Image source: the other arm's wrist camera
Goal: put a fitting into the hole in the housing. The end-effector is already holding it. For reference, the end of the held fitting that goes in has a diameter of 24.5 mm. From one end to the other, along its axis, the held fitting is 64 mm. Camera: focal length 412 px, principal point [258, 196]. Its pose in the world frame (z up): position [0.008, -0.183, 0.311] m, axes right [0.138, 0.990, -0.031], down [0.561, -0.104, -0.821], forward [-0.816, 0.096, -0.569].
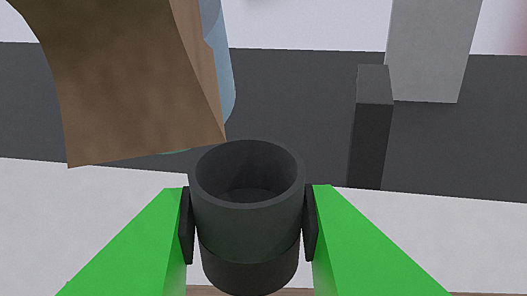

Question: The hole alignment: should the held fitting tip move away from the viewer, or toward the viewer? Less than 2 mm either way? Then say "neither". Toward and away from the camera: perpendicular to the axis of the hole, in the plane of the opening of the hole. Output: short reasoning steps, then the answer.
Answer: Leading end at [171, 102], hole at [246, 168]
Gap along the axis ≈ 23.4 mm
Pushed straight in, it lands at [187, 195]
Its miss has a component of 21.4 px toward the viewer
Scale that way ≈ 2.72 px/mm
Offset = 21.4 / 2.72 = 7.9 mm
Final answer: Away

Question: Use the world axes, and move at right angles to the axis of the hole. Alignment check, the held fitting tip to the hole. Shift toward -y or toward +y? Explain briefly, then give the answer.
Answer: Move to the right ≈ 14.3 mm, along [0.00, 1.00, 0.00]
Move away from the viewer ≈ 7.9 mm, along [-0.99, 0.00, 0.12]
y: 14.3 × 1.0 + 7.9 × 0.0 = 14.3 mm
Final answer: +y

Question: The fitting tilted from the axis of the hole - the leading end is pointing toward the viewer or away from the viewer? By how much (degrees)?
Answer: Away, 19°

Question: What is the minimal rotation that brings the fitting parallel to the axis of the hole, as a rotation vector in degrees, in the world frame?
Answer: [-6, -19, 1]

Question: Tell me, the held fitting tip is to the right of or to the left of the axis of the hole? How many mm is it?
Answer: Left, 14.3 mm

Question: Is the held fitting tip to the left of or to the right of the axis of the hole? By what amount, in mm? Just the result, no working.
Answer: Left, 14.3 mm

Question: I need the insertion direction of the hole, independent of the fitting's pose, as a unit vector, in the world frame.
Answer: [-0.12, 0.00, -0.99]

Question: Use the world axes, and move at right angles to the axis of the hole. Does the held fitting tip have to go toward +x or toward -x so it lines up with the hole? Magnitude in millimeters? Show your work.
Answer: Move to the right ≈ 14.3 mm, along [0.00, 1.00, 0.00]
Move away from the viewer ≈ 7.9 mm, along [-0.99, 0.00, 0.12]
x: 14.3 × 0.0 + 7.9 × -0.99 = -7.8 mm
Final answer: -x, 7.8 mm

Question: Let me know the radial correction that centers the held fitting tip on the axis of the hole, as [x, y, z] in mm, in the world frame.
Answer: [-7.8, 14.3, 1.0]

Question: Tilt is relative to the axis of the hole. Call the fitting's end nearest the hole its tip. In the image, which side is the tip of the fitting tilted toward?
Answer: Right

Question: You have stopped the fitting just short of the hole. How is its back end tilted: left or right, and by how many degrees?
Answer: Left, 6°
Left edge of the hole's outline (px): [195, 173]
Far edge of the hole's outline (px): [241, 140]
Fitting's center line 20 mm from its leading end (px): [136, 9]
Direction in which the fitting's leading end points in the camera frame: [0.07, 0.47, 0.88]
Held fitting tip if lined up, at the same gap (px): [242, 78]
